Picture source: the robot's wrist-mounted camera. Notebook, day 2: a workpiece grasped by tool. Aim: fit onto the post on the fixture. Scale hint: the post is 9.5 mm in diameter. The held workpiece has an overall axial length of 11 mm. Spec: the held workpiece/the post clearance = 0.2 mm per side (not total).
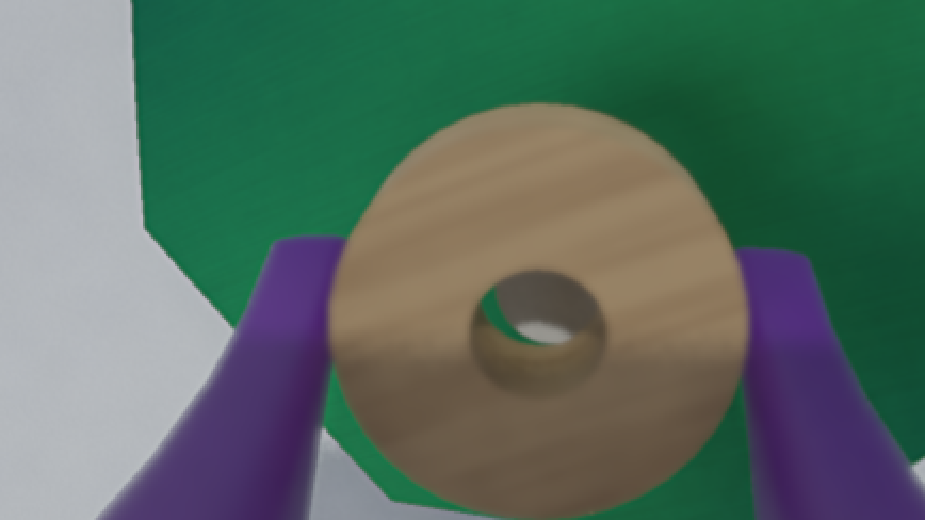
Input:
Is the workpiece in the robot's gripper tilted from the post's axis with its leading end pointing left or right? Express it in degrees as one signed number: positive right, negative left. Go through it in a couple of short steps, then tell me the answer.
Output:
Leading end at x=539, y=288
10 mm back along its center line: x=538, y=329
If it were straight, that would be at x=503, y=328
The difference has a component of 33.6 px right
At about 13.19 px/mm, that's 33.6 / 13.19 = 2.5 mm
Its tail end leans asin(2.5 / 10) = 14° that way, so its leading end points left
So: -14
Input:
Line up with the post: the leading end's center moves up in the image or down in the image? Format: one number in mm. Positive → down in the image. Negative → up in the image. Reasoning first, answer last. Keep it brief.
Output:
Leading end at x=539, y=288, post at x=549, y=290
Gap along the axis ≈ 3.9 mm
Pushed straight on, it lands at x=551, y=275
Its miss has a component of 15.6 px up in the image
Scale that way ≈ 11.26 px/mm
Offset = 15.6 / 11.26 = 1.4 mm
So: 1.4
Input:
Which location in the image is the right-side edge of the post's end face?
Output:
x=604, y=294
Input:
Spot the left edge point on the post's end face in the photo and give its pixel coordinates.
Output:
x=495, y=287
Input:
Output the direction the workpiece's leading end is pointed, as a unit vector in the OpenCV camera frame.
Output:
[-0.04, -0.47, 0.88]
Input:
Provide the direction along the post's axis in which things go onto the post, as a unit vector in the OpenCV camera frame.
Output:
[0.22, -0.46, 0.86]
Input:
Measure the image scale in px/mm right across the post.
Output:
11.4
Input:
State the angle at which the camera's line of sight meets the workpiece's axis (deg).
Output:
17°
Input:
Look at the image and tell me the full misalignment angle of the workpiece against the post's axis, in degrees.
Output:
15°
